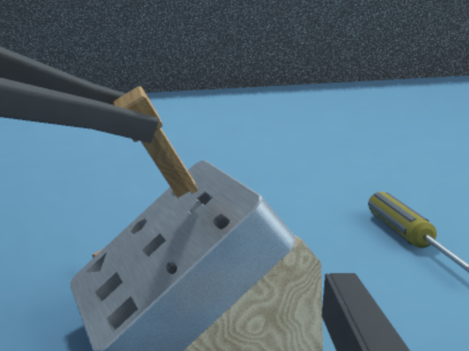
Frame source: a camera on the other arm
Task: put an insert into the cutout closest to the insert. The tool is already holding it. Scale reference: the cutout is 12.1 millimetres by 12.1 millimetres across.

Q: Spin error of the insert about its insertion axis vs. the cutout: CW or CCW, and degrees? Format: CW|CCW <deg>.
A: CW 12

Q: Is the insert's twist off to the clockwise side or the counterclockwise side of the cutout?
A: clockwise

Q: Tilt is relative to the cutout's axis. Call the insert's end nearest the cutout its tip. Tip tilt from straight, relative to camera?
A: 8° away from the camera.

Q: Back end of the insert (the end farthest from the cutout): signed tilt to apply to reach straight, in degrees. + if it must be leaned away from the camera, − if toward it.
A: 8°

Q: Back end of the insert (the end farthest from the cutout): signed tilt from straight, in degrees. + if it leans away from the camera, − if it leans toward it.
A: -8°

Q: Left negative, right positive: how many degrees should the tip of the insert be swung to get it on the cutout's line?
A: 8°

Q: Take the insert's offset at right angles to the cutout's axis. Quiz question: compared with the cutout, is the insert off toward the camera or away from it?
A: Away from it
